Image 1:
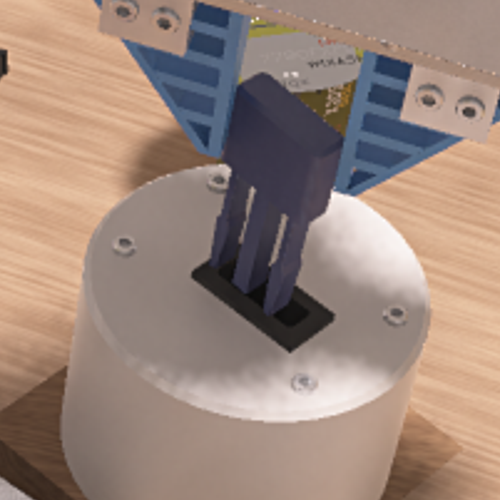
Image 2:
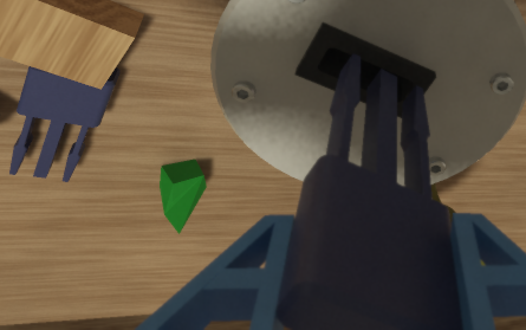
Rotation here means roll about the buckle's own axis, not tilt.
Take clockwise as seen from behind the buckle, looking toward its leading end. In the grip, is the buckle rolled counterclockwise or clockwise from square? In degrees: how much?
Clockwise, 30 degrees
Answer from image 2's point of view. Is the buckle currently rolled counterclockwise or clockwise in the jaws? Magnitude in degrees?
Clockwise, 30 degrees
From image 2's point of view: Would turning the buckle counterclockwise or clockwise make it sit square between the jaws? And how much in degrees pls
Counterclockwise, 30 degrees
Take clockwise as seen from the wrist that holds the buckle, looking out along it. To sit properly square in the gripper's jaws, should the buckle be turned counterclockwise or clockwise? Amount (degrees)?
Counterclockwise, 30 degrees
